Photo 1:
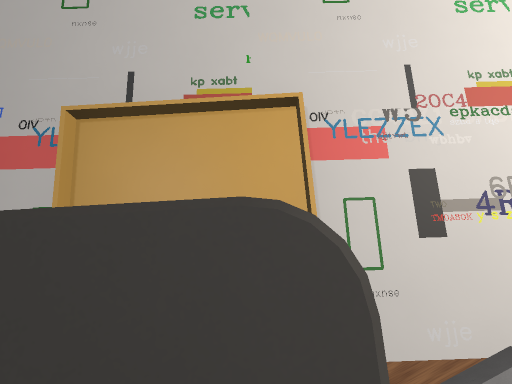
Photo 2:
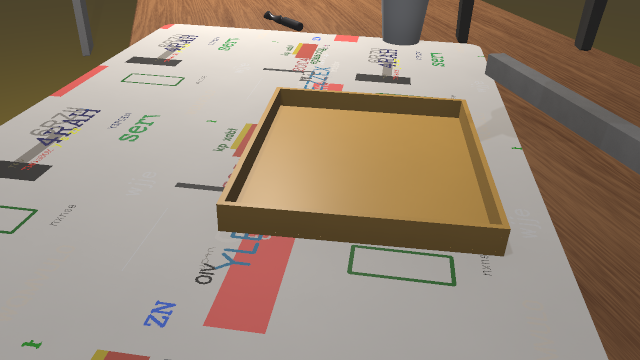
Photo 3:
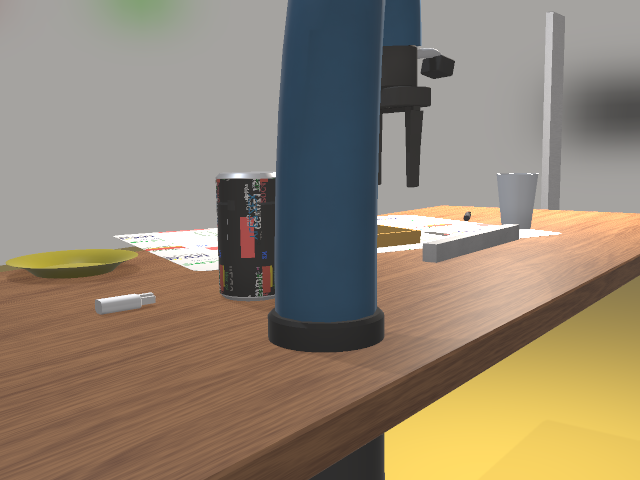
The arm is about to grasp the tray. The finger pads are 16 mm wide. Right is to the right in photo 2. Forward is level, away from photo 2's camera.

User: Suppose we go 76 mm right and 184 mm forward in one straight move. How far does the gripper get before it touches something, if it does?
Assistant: All the way
